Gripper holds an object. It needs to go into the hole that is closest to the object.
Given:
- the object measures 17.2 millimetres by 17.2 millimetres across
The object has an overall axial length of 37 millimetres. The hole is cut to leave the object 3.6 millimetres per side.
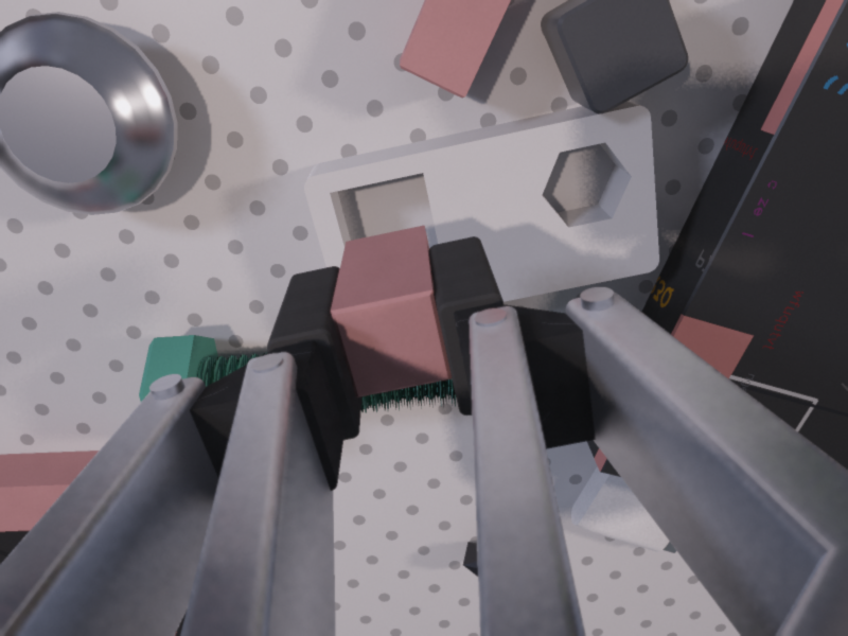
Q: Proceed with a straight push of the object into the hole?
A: Yes. It's lined up and straight, so guide it straight in.
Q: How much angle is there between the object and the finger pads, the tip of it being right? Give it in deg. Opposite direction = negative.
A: 0
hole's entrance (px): [387, 227]
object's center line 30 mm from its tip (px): [393, 329]
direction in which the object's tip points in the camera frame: [-0.04, -0.42, 0.91]
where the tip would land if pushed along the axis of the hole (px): [394, 226]
